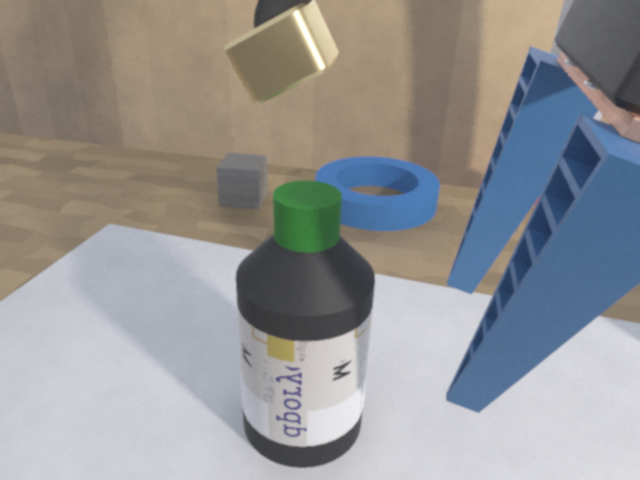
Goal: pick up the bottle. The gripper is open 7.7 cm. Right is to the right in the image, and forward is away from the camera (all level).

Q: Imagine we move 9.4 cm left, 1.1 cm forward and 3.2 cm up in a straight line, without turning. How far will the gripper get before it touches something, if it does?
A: All the way
